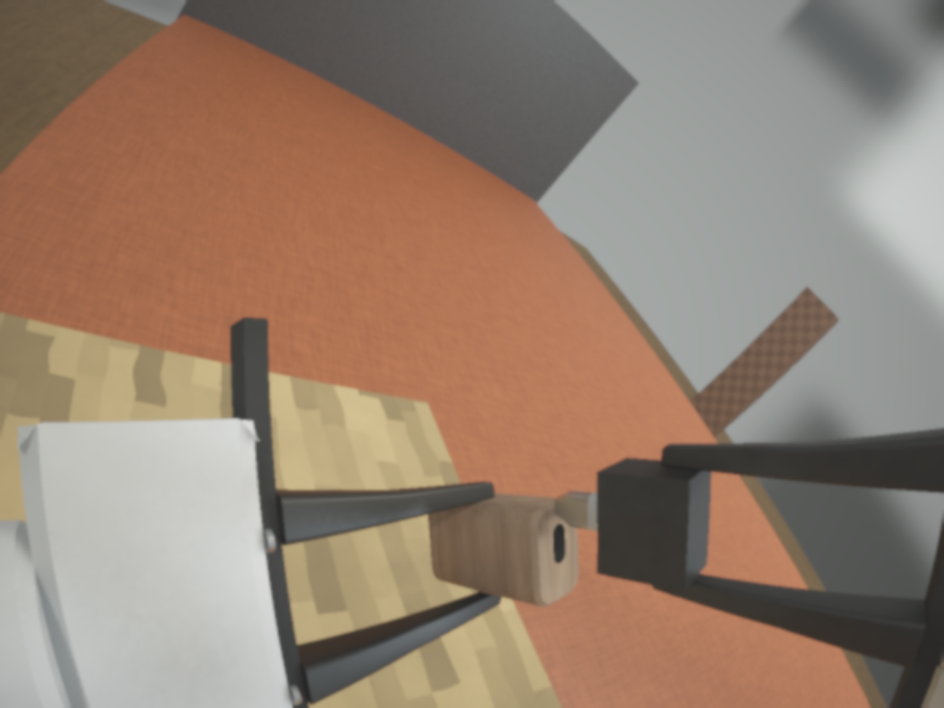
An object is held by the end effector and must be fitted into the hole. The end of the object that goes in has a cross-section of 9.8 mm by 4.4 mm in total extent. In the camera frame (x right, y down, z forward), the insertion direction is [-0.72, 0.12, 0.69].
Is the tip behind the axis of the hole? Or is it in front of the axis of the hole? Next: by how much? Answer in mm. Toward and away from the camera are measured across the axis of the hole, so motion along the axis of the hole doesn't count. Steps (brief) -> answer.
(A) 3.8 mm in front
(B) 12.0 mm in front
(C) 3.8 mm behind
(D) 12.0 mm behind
Tip at [557, 506], hole at [559, 543]
Gap along the axis ≈ 0.3 mm
Pushed straight in, it lands at [556, 505]
Its miss has a component of 8.1 px toward the viewer
Scale that way ≈ 2.15 px/mm
Offset = 8.1 / 2.15 = 3.8 mm
Final answer: A
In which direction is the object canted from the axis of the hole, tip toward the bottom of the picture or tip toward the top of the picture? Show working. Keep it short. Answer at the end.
Tip at [557, 506]
30 mm back along its center line: [665, 522]
If it were straight, that would be at [665, 512]
The difference has a component of 9.7 px toward the bottom of the picture
At about 4.4 px/mm, that's 9.7 / 4.4 = 2.2 mm
Its rear end leans asin(2.2 / 30) = 4° that way, so its tip points toward the top of the picture
Final answer: up
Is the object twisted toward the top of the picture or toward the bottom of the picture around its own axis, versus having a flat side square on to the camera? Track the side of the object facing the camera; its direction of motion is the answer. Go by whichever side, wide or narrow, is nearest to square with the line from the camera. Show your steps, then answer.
Across its tip, its midline runs from [556, 496] to [557, 515]
Square to the camera, that would run from [558, 496] to [555, 515]
So it's rolled about 22° toward the bottom of the picture
Final answer: down
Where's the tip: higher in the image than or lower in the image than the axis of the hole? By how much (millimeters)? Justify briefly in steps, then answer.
Tip at [557, 506], hole at [559, 543]
Gap along the axis ≈ 0.3 mm
Pushed straight in, it lands at [556, 505]
Its miss has a component of 37.3 px toward the top of the picture
Scale that way ≈ 3.81 px/mm
Offset = 37.3 / 3.81 = 9.8 mm
Final answer: higher, 9.8 mm
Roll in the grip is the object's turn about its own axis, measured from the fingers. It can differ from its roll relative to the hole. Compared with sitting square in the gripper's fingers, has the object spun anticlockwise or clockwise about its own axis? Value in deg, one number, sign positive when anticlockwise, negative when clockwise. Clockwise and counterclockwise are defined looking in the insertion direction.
3
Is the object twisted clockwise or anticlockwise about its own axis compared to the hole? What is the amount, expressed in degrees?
anticlockwise, 4°
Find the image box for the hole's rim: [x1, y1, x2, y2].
[552, 523, 565, 563]
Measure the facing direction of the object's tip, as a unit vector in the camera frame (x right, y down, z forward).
[-0.72, 0.04, 0.69]
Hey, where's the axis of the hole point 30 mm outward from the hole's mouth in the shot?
[666, 554]
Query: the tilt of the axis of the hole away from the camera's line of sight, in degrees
57°
